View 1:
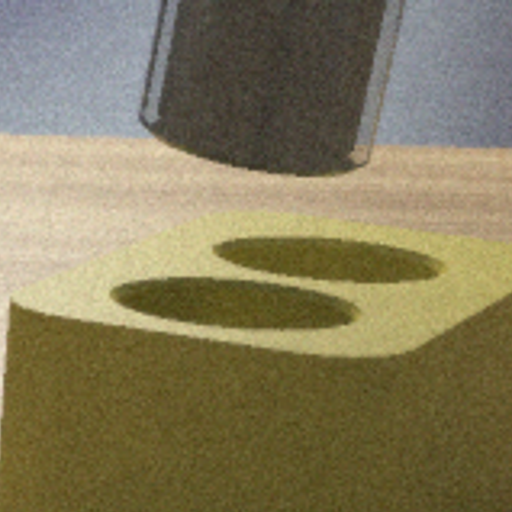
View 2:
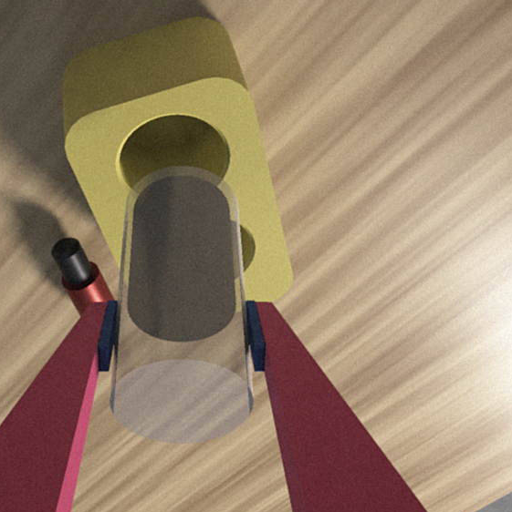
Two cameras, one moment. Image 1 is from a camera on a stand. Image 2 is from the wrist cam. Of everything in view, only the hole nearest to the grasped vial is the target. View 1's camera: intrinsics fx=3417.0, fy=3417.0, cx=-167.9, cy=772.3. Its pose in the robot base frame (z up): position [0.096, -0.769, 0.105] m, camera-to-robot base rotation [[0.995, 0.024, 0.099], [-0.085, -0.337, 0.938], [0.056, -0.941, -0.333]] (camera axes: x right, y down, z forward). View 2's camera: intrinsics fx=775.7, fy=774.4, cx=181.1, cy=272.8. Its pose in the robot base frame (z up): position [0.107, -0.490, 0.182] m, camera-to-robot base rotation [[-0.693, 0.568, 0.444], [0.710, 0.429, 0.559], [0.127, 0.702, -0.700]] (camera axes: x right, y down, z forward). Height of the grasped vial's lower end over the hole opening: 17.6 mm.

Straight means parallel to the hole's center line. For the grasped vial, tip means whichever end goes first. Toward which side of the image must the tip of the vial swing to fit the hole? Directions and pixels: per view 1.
Right
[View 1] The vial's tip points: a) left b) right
a
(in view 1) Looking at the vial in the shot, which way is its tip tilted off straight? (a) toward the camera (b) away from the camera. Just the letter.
b
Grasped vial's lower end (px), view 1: (252, 146)
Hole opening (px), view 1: (235, 303)
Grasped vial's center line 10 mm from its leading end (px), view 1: (270, 56)
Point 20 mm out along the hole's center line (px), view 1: (252, 123)
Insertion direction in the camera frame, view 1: [-0.06, 0.94, 0.33]
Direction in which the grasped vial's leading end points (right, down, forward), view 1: [-0.15, 0.90, 0.41]
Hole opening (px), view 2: (173, 162)
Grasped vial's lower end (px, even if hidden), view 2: (181, 208)
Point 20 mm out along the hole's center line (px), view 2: (183, 215)
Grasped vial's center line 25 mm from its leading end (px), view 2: (181, 286)
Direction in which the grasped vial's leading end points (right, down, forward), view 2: [0.00, -0.71, 0.71]
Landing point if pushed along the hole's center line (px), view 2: (172, 162)
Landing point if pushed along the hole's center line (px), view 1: (237, 303)
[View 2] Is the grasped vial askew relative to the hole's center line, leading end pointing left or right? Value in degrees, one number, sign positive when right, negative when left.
7.2
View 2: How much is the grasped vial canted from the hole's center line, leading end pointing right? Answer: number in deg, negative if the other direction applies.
7.2
